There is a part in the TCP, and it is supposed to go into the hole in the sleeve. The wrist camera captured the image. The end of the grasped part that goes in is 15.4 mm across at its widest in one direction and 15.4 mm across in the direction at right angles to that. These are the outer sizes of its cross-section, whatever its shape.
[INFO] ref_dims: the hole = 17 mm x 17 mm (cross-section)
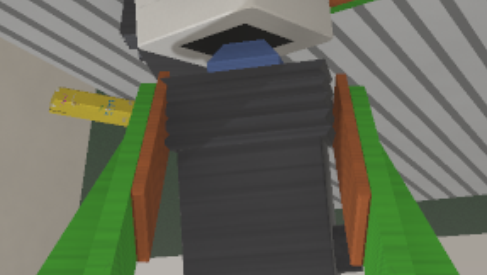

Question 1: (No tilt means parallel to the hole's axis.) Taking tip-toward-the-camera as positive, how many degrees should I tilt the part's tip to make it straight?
-2.9 degrees
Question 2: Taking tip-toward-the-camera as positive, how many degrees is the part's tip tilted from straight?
2.9 degrees
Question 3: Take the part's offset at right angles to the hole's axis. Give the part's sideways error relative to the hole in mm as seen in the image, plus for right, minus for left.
+2 mm
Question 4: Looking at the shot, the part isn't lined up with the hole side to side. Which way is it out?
Right
